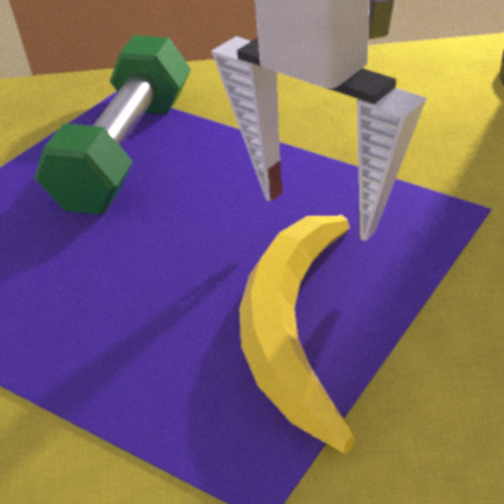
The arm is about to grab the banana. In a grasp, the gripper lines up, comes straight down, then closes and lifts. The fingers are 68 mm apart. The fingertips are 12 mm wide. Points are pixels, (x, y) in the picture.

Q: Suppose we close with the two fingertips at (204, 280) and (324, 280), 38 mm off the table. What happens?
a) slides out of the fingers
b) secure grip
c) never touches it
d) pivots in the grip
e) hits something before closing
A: c
